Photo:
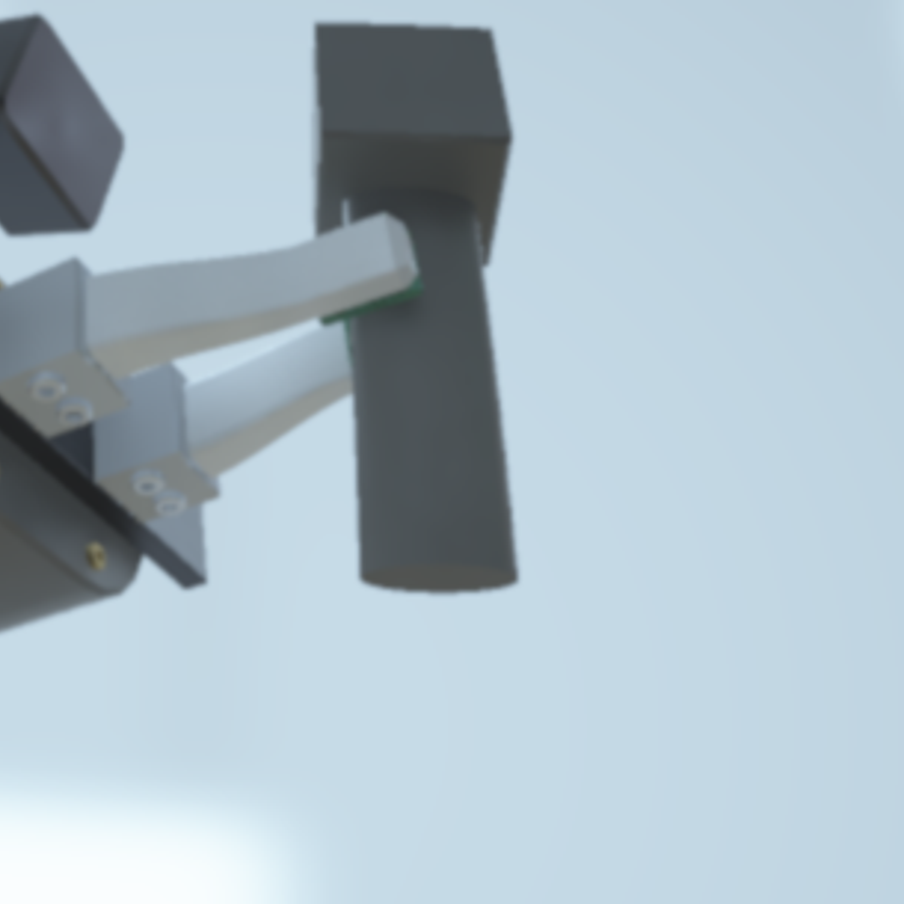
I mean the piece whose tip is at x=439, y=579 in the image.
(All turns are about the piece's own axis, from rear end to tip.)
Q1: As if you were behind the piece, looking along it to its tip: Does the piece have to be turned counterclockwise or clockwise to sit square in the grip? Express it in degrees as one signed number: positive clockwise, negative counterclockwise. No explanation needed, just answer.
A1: 25
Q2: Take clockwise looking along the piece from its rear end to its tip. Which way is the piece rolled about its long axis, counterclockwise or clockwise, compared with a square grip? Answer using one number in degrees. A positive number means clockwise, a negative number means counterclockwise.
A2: -25
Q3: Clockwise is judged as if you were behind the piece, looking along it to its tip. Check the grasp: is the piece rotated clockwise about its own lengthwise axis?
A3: no
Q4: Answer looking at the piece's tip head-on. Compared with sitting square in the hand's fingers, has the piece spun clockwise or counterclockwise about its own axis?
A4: clockwise
